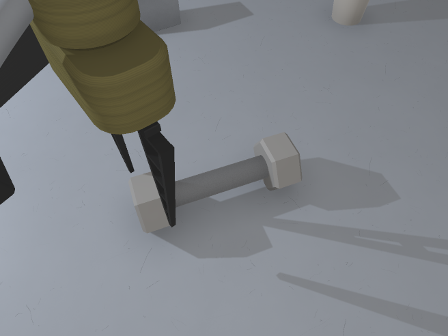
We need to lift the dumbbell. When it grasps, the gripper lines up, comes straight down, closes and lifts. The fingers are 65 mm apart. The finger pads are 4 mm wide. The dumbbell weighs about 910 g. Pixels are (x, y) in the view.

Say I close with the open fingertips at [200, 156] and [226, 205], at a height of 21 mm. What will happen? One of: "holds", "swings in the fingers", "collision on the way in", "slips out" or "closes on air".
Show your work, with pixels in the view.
Way in: clear.
The fingers overlap it by 17 mm from their tips.
Width at the pads: 24 mm
Once gripped, the pads press on it head-on.
Weight: about 910 g
Center of mass: [217, 181], 2 mm horizontally from the middle of where it's gripped
The pads can hold that.
Answer: holds
